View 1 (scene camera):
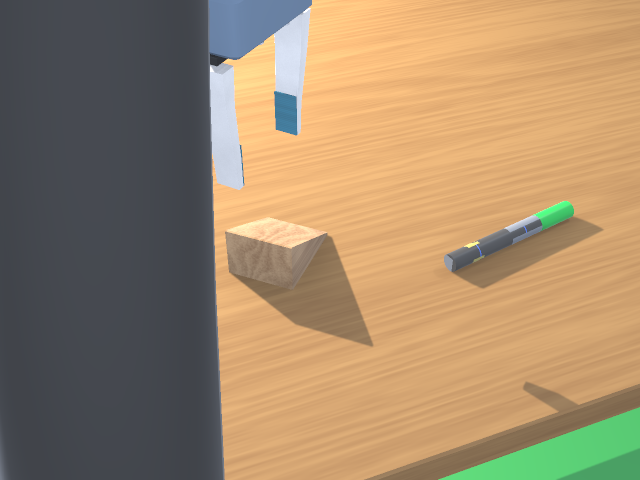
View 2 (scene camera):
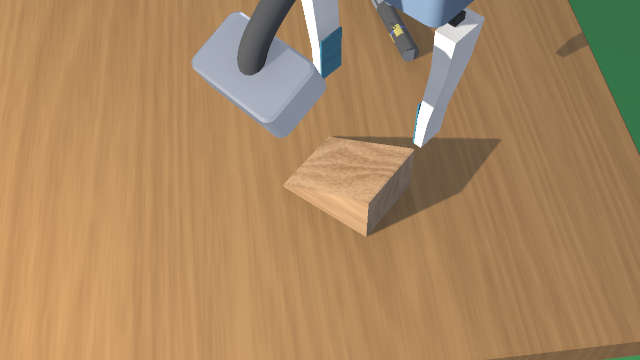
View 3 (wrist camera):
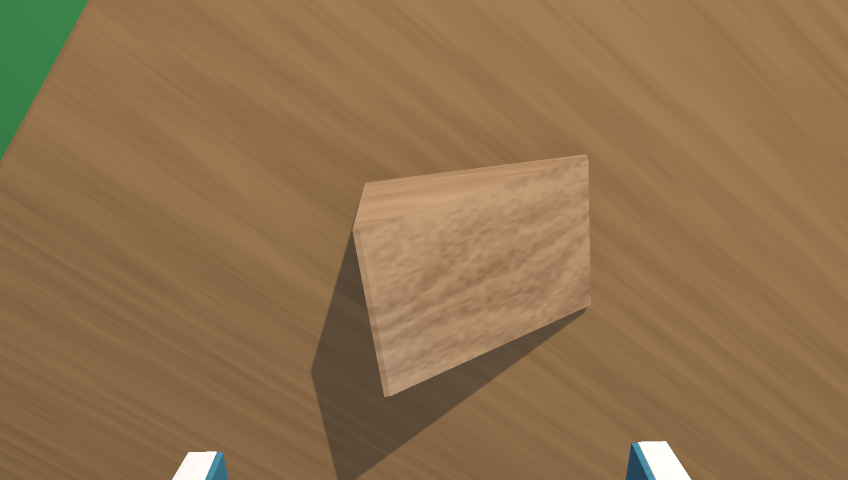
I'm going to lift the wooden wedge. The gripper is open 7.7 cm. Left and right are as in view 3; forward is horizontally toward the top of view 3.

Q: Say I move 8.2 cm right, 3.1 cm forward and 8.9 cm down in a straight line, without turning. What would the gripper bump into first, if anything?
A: Nothing
